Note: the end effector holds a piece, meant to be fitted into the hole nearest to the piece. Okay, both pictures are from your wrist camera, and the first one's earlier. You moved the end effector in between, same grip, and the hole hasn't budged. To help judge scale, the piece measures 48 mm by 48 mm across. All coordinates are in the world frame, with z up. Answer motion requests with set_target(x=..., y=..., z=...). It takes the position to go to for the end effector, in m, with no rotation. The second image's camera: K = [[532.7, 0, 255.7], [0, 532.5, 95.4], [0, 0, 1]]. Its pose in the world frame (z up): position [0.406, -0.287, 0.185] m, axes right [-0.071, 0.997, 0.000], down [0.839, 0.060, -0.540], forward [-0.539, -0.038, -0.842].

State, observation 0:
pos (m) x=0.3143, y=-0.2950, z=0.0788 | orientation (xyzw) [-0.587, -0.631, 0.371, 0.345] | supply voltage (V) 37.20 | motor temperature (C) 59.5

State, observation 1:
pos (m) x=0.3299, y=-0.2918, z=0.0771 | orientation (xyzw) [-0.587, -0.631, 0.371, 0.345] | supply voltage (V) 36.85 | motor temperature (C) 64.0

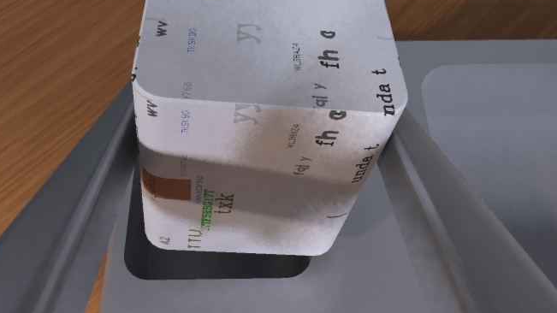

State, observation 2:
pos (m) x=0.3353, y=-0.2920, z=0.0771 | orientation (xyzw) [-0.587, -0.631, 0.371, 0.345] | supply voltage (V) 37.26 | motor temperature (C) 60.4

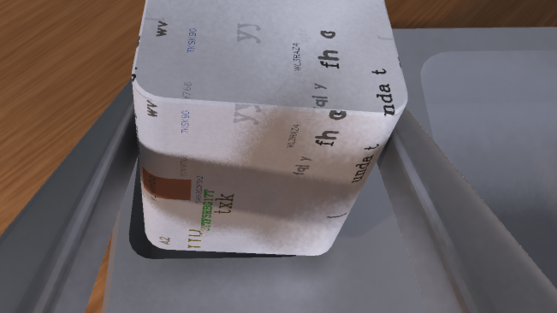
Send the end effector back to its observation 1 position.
set_target(x=0.3299, y=-0.2918, z=0.0771)

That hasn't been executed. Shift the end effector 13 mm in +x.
set_target(x=0.3483, y=-0.2920, z=0.0771)
